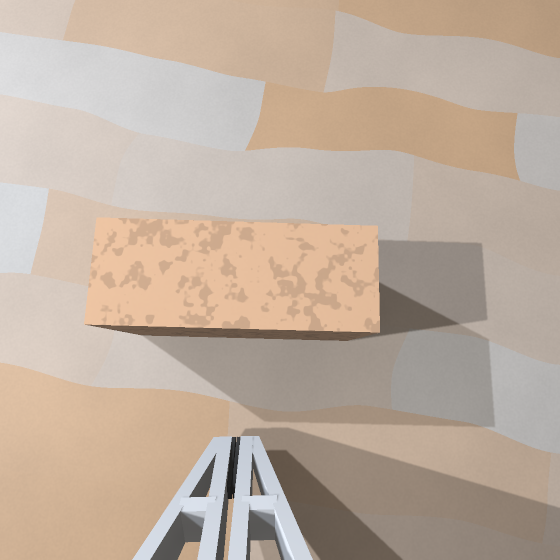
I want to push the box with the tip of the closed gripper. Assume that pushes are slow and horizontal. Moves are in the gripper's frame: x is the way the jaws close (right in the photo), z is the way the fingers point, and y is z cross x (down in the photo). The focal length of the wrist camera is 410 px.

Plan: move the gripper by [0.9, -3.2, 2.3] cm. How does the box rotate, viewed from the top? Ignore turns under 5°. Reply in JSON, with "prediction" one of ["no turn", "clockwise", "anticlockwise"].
{"prediction": "anticlockwise"}
